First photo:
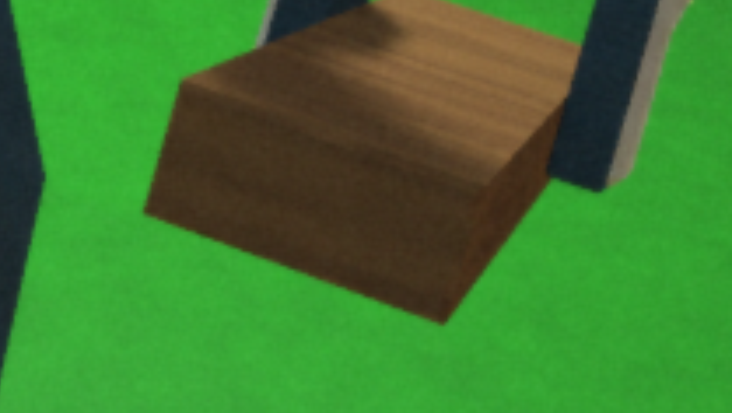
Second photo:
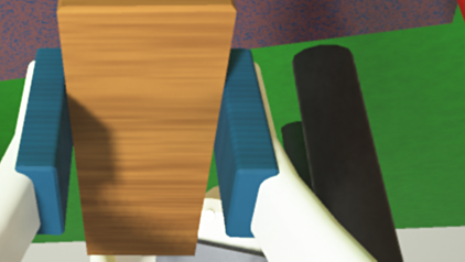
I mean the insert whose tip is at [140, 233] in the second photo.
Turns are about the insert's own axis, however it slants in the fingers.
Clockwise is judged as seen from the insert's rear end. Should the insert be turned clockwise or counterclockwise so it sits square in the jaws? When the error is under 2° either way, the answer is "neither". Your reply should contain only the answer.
neither
